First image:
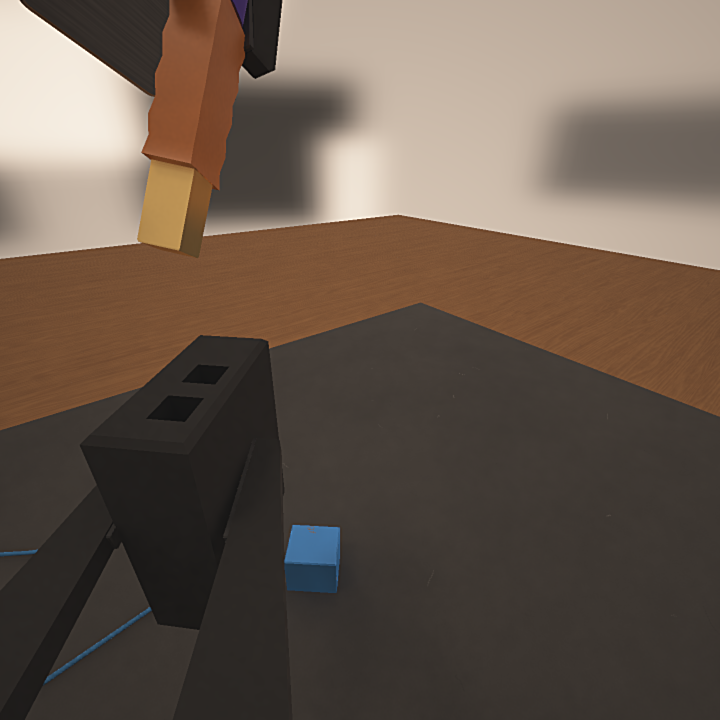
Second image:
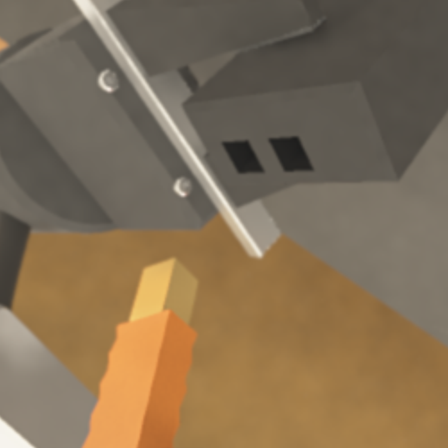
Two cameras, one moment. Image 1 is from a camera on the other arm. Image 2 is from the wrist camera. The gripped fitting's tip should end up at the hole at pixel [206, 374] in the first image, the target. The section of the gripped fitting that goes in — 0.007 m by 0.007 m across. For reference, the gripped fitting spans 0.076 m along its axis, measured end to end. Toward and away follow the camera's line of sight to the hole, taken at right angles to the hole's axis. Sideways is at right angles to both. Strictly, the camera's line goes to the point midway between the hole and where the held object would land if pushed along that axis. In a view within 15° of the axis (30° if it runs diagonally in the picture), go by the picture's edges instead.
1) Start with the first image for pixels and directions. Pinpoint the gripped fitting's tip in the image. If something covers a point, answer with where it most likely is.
(169, 250)

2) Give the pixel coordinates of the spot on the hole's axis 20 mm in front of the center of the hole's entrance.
(189, 292)

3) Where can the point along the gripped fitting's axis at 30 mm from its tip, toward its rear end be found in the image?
(202, 69)

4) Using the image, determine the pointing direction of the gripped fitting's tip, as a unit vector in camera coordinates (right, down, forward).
[-0.22, 0.97, 0.07]

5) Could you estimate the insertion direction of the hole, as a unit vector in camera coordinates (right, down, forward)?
[-0.01, 0.88, 0.47]

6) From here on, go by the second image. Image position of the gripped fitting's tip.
(171, 273)

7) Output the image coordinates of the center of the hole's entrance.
(291, 154)

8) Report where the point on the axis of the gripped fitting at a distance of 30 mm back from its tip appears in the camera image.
(136, 415)

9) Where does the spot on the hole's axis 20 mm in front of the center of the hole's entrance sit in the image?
(235, 218)

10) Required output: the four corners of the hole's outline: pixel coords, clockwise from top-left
(267, 138), (298, 136), (314, 170), (284, 171)

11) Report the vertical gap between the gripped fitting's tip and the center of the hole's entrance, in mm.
31 mm

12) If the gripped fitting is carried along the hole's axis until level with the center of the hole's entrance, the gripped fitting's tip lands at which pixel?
(261, 173)

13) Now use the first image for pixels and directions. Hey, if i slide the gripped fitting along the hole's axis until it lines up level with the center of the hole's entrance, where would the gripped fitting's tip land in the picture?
(202, 401)

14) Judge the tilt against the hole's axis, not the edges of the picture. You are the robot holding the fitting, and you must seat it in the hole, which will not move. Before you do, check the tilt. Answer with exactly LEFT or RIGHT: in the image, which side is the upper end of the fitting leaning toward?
RIGHT

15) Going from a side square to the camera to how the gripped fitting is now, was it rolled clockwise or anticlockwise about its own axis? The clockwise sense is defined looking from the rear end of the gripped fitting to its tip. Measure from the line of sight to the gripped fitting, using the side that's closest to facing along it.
Clockwise

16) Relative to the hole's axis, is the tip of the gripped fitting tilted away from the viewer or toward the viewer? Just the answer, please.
Toward

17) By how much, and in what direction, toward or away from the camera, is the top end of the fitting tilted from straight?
17° away from the camera

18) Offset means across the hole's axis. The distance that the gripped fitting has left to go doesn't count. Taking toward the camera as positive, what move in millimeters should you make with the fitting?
-11 mm

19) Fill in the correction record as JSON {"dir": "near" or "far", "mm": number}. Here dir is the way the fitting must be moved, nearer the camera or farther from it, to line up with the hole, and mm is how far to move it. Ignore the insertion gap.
{"dir": "far", "mm": 11}

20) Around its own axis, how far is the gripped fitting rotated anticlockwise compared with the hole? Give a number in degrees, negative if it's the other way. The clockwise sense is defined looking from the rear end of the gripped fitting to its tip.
+2
